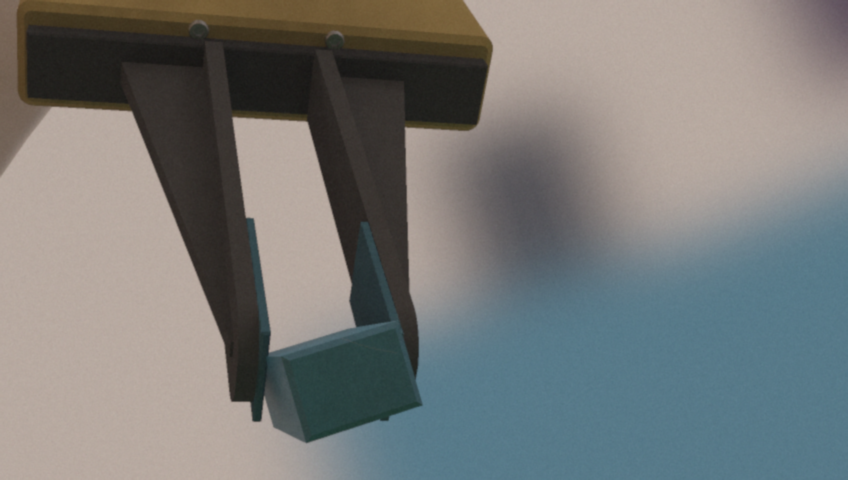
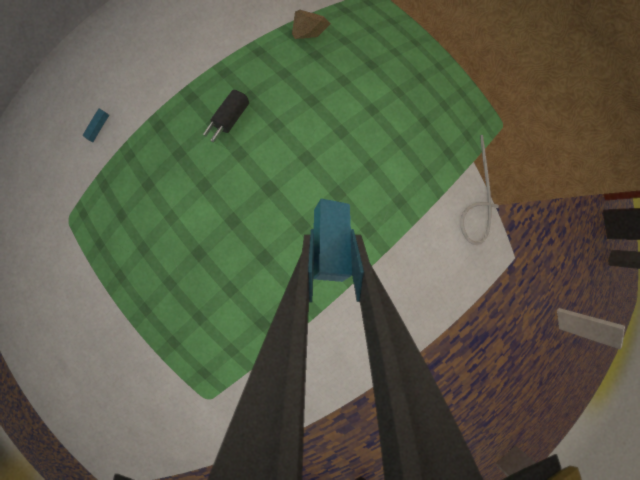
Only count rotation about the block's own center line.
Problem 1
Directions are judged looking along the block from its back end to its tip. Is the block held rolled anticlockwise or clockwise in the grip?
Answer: clockwise
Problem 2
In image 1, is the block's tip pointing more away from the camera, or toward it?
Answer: toward
